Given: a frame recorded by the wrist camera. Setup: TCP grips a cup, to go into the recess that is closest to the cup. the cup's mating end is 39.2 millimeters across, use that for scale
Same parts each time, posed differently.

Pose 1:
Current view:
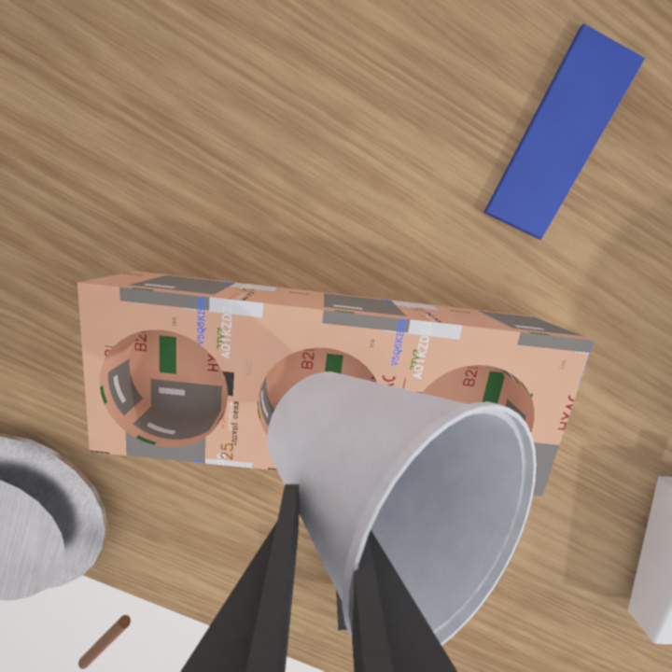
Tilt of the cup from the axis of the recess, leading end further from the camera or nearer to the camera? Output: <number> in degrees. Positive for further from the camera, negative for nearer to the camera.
3.2
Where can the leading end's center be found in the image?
(319, 425)
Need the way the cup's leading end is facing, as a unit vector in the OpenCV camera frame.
[-0.53, -0.20, 0.82]

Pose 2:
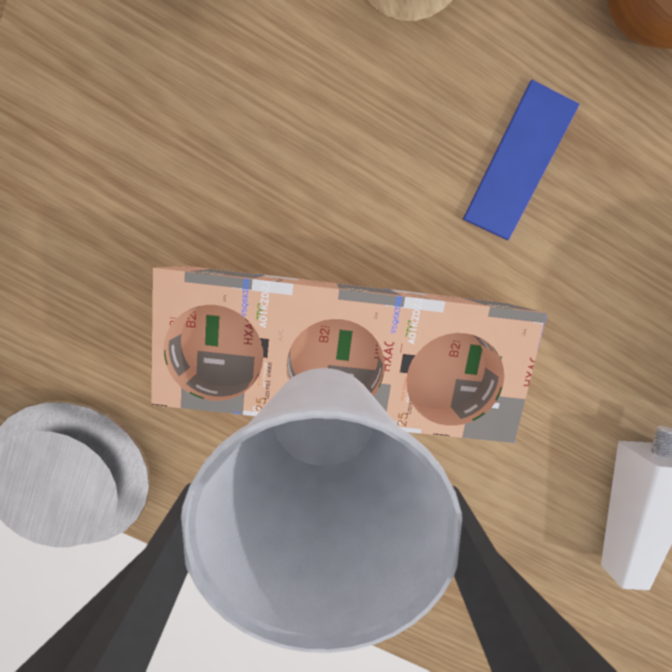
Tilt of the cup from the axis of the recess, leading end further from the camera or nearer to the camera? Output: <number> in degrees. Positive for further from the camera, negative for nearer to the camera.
0.0
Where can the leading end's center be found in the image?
(323, 419)
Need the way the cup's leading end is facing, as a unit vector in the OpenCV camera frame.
[0.00, -0.22, 0.98]

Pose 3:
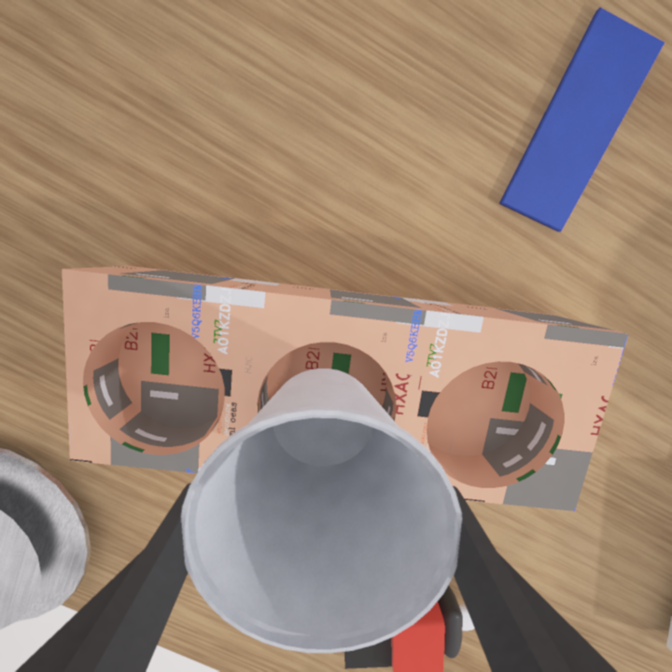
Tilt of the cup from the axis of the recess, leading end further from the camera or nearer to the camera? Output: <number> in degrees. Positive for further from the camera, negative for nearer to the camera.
0.1
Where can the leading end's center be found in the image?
(323, 419)
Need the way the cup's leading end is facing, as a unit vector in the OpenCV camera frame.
[0.00, -0.21, 0.98]

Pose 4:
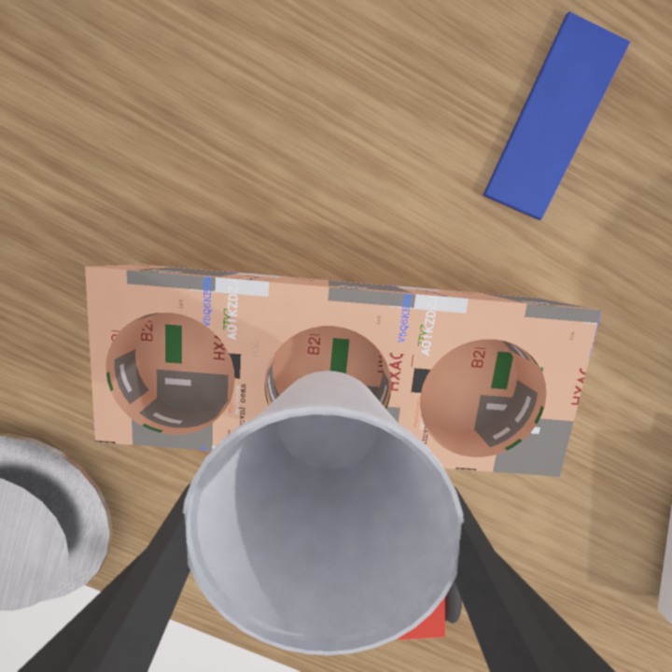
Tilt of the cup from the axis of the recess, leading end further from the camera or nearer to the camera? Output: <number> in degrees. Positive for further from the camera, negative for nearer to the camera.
1.7
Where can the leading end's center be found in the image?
(328, 422)
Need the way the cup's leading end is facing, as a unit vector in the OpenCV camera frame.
[0.03, -0.19, 0.98]

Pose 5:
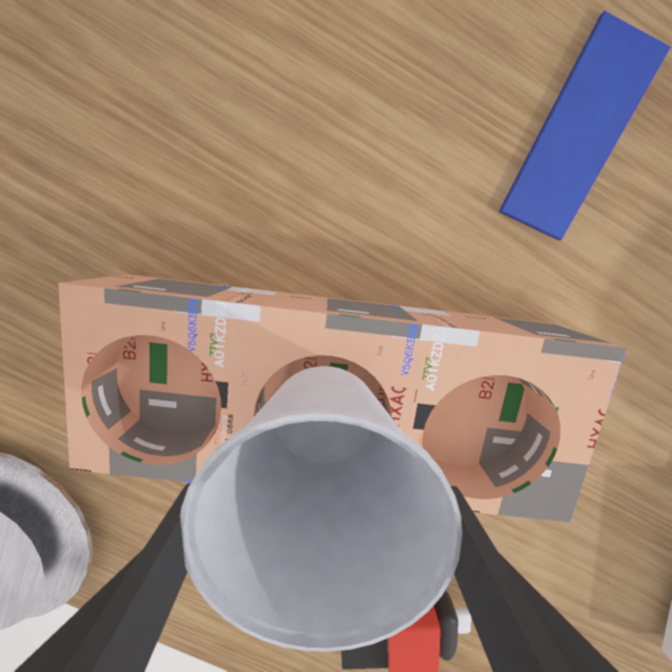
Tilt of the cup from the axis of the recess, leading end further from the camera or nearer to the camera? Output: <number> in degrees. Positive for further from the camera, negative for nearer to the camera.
0.0
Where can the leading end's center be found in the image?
(324, 417)
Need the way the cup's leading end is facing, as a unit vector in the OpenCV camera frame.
[0.01, -0.23, 0.97]

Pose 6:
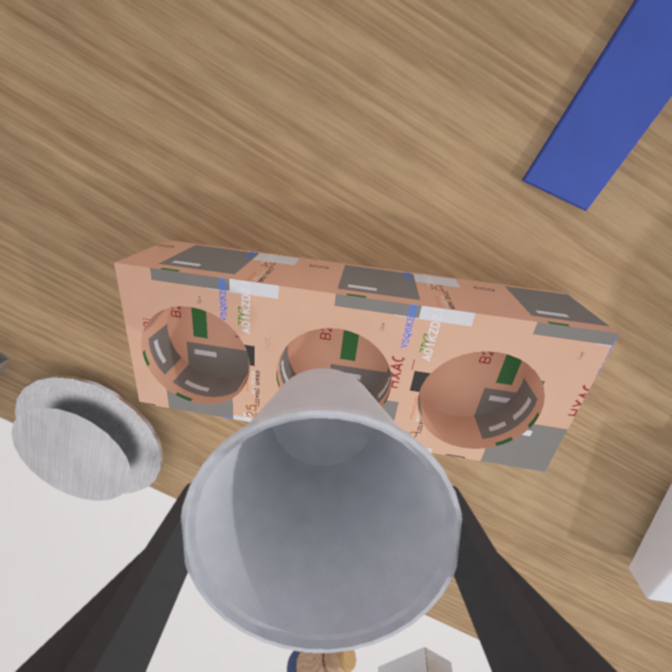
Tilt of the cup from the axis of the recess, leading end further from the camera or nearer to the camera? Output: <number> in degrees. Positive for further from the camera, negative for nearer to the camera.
15.9
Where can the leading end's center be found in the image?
(323, 419)
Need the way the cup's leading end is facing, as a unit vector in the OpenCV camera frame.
[0.00, -0.21, 0.98]

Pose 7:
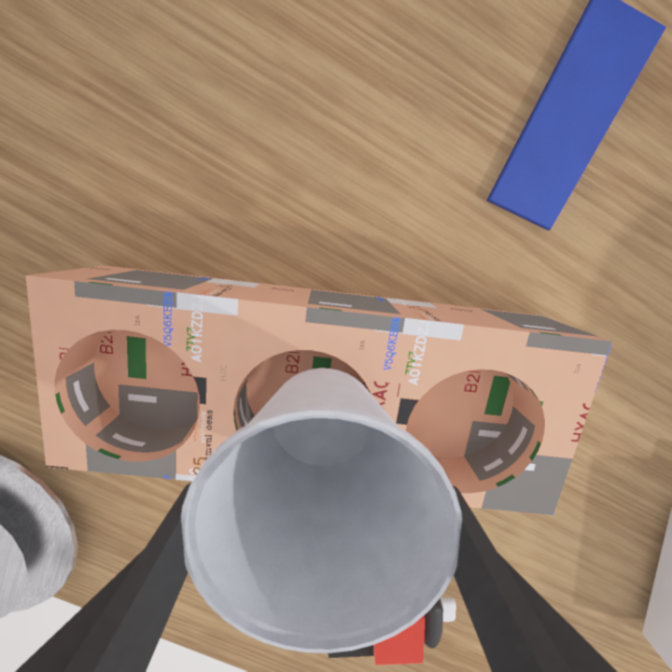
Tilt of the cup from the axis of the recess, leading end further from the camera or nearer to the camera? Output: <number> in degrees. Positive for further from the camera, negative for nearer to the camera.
3.1
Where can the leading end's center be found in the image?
(323, 419)
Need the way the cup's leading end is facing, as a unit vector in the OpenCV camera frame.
[0.00, -0.21, 0.98]
